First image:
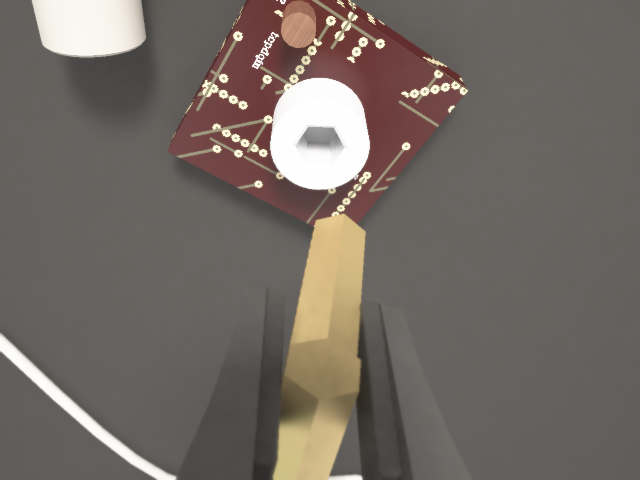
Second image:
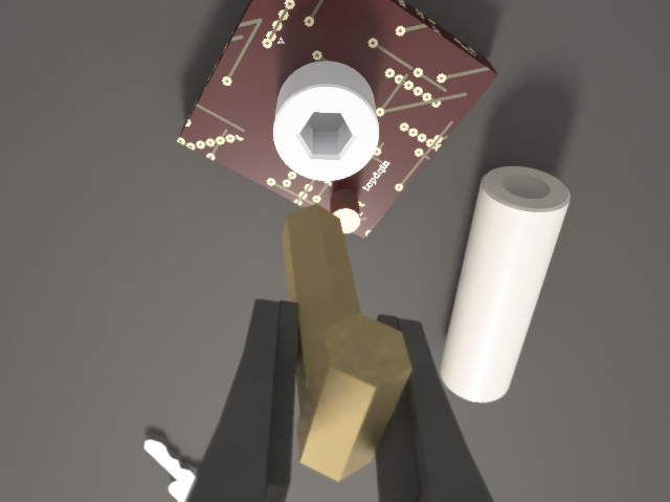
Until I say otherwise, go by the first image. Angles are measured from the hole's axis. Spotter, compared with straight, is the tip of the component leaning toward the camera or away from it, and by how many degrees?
Away from the camera, 5°

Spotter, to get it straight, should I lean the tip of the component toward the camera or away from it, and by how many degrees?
Toward the camera, 5°

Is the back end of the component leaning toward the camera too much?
Yes

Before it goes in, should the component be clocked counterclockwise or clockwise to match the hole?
clockwise

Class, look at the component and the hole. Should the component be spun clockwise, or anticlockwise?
clockwise

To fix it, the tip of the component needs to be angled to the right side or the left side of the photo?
It needs to be angled to the left side.

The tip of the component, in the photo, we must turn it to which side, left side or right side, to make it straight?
left

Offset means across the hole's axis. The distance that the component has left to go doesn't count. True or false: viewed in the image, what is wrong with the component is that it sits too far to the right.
True

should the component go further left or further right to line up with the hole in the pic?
further left

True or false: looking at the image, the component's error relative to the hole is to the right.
True
